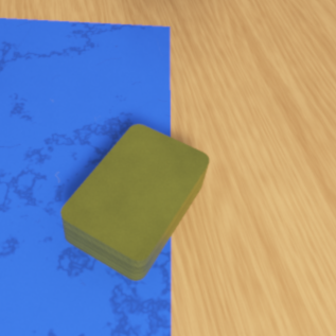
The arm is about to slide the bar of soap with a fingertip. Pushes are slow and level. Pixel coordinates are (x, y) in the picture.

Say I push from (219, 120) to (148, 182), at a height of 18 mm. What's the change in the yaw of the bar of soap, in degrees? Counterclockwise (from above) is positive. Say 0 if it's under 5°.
0
